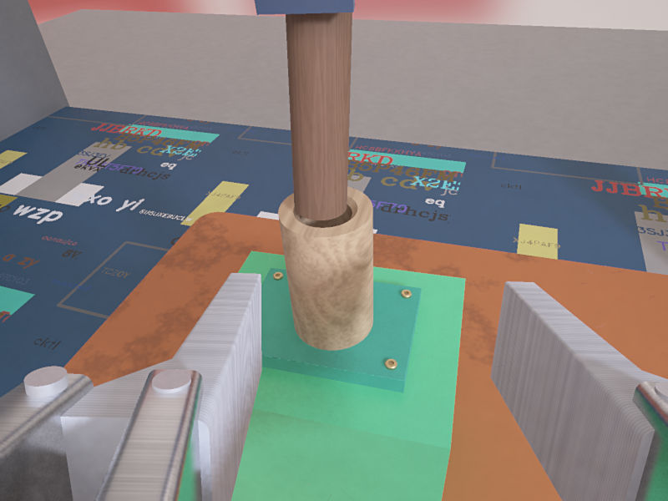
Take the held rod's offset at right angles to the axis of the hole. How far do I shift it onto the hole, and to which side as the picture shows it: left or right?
1.5 mm to the right

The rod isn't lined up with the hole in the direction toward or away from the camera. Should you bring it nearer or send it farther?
Nearer

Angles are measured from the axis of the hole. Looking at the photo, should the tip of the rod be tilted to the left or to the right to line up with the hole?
To the right.

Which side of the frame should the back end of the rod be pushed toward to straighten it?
Left
